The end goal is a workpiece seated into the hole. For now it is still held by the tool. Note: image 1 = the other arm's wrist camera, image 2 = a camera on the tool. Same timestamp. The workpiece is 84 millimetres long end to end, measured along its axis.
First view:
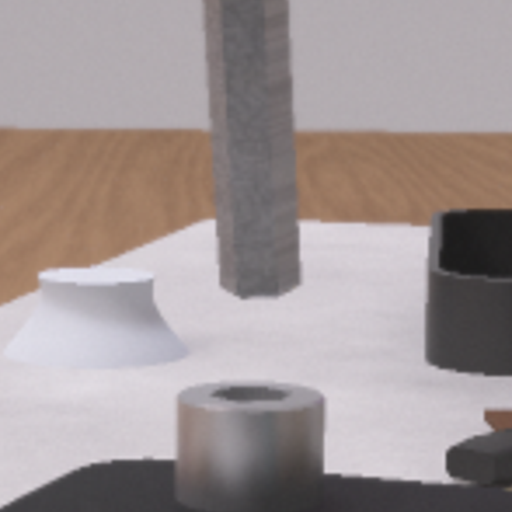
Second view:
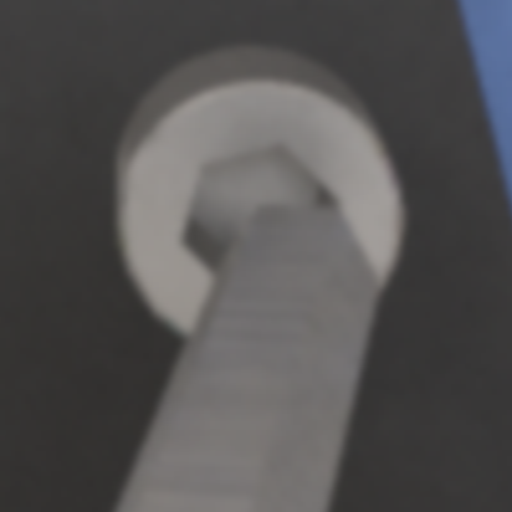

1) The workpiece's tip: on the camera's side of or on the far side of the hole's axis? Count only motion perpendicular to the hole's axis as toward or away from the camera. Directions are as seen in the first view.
far side
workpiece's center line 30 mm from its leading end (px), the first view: (247, 36)
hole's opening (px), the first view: (250, 394)
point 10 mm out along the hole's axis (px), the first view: (251, 310)
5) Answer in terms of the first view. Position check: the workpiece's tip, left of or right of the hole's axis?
right
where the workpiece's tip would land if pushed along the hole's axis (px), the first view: (259, 392)
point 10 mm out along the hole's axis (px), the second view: (269, 260)
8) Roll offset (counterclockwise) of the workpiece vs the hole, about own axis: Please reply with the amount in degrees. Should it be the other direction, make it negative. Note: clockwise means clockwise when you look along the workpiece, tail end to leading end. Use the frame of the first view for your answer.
-16
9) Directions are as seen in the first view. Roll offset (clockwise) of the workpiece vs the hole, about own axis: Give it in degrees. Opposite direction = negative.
16
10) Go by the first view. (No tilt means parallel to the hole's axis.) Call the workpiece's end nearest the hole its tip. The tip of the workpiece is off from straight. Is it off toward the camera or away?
away
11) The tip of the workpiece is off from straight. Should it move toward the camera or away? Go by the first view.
toward
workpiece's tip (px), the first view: (260, 289)
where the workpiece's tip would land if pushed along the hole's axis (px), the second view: (286, 223)
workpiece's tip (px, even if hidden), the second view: (298, 272)
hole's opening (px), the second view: (260, 221)
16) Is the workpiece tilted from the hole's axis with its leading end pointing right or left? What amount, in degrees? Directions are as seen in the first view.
right, 4 deg
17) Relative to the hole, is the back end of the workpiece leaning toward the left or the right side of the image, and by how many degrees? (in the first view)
Toward the left side, 4 degrees
